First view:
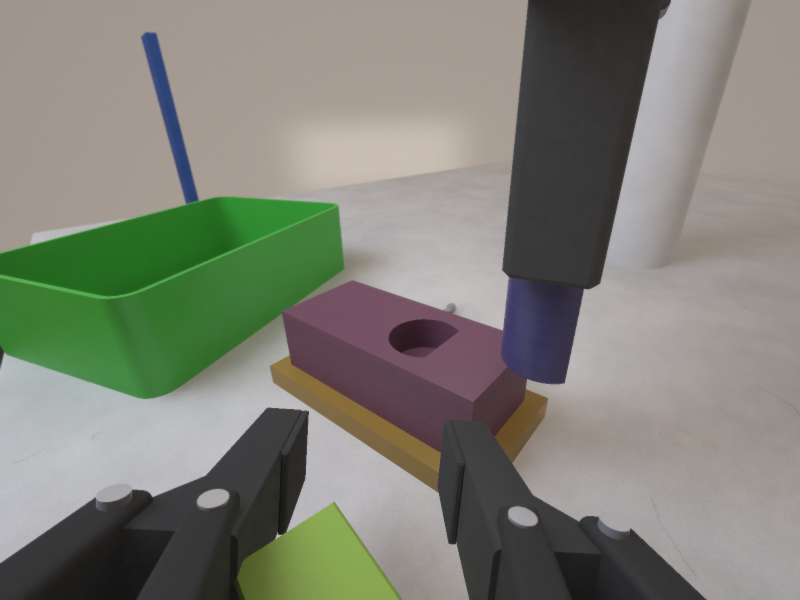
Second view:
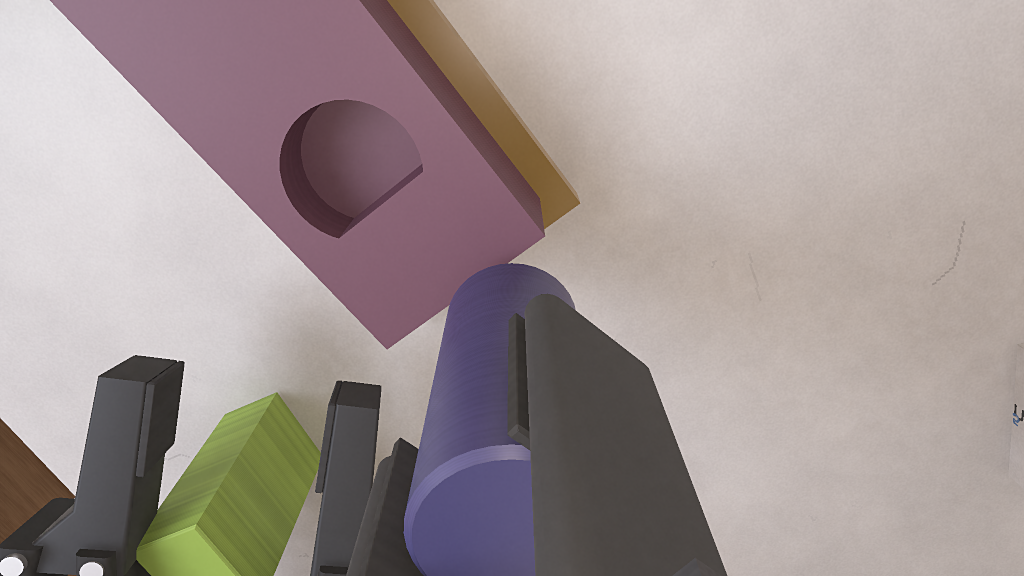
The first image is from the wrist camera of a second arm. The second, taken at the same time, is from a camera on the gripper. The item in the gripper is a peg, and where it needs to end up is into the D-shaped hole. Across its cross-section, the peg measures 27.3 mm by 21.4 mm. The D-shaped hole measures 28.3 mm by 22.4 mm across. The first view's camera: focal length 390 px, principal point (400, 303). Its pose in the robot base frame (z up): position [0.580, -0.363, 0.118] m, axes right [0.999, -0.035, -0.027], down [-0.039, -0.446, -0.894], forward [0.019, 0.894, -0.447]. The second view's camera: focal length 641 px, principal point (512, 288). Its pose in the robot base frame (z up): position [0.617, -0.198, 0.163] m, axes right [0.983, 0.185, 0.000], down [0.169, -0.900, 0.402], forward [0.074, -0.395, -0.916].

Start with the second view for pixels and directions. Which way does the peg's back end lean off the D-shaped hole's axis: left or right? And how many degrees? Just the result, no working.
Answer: 0°
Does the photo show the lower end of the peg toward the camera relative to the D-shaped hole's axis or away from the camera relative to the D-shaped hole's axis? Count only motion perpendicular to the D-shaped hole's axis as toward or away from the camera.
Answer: Away
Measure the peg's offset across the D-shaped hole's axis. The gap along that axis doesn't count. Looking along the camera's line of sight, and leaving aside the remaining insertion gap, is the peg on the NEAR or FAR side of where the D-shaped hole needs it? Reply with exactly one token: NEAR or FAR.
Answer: FAR
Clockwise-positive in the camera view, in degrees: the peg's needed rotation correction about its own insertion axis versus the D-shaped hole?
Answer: 13°
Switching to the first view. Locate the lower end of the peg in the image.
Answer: (543, 360)
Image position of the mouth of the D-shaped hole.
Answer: (424, 336)
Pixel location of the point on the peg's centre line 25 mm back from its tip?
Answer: (554, 291)
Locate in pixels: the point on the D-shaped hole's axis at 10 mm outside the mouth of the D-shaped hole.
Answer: (424, 314)
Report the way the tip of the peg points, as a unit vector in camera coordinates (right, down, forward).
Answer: [0.03, 0.89, 0.45]
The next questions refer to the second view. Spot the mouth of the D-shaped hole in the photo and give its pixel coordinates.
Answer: (351, 173)
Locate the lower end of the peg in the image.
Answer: (512, 321)
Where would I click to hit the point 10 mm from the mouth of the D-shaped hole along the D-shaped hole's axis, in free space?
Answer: (339, 186)
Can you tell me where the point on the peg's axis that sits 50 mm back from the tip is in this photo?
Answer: (512, 483)
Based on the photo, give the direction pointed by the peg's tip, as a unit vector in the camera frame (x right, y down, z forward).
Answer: [0.00, -0.40, 0.92]
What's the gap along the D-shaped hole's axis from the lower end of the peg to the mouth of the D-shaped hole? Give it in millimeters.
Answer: 4 mm
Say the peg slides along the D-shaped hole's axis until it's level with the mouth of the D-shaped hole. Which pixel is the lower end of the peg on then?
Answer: (512, 313)
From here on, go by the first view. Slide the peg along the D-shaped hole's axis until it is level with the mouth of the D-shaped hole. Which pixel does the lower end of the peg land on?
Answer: (541, 370)
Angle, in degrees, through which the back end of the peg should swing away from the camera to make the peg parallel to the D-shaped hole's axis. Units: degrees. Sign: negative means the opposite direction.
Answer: 0
